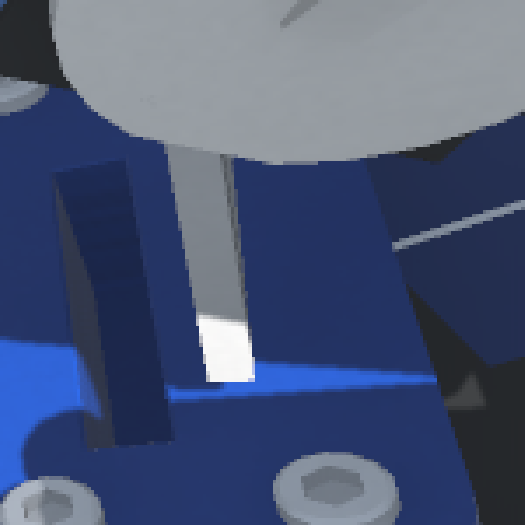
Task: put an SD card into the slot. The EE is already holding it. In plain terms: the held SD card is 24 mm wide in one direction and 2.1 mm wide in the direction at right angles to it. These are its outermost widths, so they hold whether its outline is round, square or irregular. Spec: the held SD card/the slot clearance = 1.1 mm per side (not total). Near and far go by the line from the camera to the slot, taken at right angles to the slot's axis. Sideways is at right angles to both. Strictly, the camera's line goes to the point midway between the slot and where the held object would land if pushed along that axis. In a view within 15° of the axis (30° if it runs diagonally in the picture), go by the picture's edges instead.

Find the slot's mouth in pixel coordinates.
[107, 291]
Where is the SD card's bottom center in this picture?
[217, 226]
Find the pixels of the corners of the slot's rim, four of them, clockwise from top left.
[52, 170], [124, 156], [173, 438], [86, 447]
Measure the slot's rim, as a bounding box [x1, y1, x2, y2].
[52, 156, 173, 447]
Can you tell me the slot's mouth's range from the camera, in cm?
12.4 cm
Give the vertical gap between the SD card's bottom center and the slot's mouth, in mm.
4 mm
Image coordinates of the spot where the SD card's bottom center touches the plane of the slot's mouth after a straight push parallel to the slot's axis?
[229, 270]
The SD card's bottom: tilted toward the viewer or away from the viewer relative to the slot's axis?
Away
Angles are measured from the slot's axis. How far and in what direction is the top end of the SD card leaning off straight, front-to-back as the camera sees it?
6° toward the camera
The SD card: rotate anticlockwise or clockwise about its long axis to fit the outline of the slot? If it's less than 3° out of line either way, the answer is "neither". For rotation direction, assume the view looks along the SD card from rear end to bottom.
Anticlockwise
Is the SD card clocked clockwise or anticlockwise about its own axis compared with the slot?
Clockwise
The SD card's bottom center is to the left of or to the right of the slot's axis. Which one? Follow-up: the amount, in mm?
Right, 7 mm
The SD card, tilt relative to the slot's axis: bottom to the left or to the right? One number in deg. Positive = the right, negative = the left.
-3
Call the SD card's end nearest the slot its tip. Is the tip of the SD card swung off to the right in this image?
No.
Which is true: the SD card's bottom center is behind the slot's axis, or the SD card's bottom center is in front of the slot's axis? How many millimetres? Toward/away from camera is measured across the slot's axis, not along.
0 mm
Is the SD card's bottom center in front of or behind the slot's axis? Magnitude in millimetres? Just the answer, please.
0 mm
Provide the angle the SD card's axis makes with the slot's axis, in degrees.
7°
